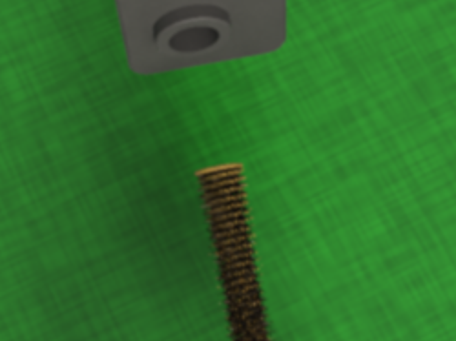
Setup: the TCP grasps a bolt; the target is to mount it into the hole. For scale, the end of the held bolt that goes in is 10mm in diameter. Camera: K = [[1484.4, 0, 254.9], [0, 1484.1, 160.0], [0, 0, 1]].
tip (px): [218, 167]
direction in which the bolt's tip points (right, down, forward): [-0.19, -0.98, 0.08]
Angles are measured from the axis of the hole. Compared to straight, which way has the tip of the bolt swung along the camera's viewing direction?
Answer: Toward the camera
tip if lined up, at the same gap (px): [218, 163]
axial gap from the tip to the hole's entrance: 0.0276 m
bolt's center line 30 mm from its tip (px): [247, 319]
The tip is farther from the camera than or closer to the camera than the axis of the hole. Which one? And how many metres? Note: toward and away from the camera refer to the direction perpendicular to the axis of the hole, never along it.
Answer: farther, 0.0021 m
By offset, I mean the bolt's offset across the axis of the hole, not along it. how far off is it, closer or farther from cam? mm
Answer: farther, 2.1 mm
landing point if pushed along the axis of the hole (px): [193, 44]
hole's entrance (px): [194, 39]
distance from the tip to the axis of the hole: 0.0022 m
